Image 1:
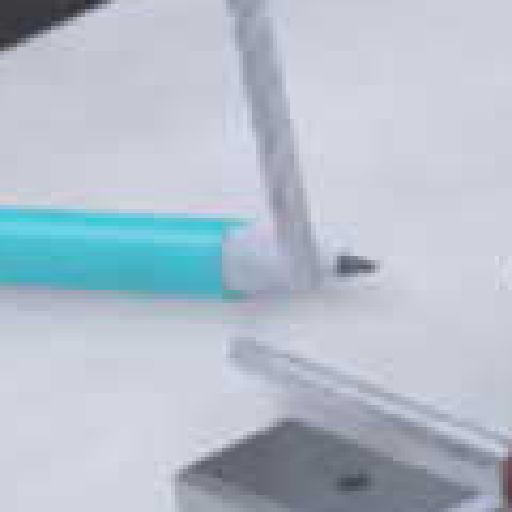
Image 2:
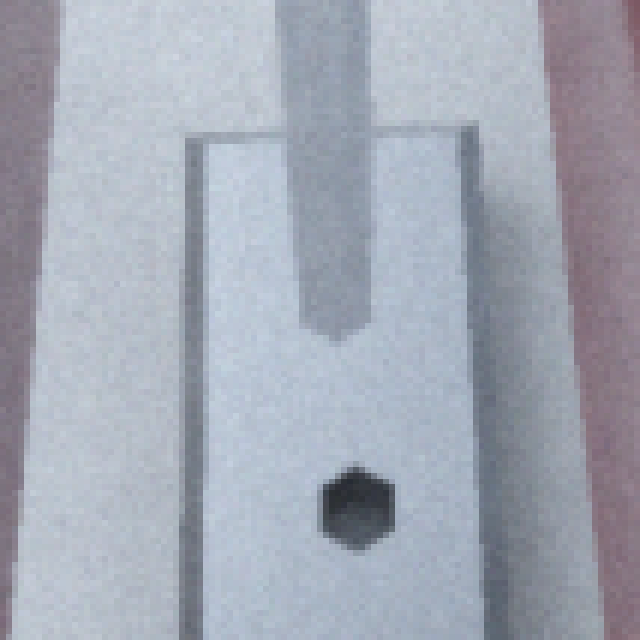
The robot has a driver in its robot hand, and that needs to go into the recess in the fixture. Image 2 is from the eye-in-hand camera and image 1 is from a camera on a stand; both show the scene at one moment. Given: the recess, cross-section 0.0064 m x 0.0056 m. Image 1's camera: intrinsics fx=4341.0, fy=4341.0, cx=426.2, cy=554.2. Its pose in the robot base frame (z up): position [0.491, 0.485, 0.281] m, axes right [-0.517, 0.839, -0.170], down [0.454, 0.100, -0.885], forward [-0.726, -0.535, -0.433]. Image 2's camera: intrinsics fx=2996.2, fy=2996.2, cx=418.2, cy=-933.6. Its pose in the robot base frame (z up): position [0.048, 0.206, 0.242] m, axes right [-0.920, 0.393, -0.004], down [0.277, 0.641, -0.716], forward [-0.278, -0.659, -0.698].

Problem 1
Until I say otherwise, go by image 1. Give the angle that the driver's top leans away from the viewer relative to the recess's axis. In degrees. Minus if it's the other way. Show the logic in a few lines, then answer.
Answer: If it were straight, the driver would be seen about 68° from end-on
It's seen about 69° from end-on
Its top leans 69 - 68 = 1° away from the viewer, so its tip points toward the viewer
So: 1
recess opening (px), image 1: [353, 483]
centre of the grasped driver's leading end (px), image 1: [305, 289]
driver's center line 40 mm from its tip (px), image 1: [253, 33]
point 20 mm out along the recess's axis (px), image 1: [329, 362]
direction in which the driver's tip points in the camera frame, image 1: [0.17, 0.89, 0.42]
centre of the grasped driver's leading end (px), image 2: [336, 305]
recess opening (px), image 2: [356, 508]
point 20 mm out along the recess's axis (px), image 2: [351, 399]
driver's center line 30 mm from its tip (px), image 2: [326, 85]
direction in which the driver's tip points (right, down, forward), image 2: [0.00, 0.72, 0.69]
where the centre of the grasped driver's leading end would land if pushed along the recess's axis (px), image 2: [346, 487]
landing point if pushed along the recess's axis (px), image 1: [343, 482]
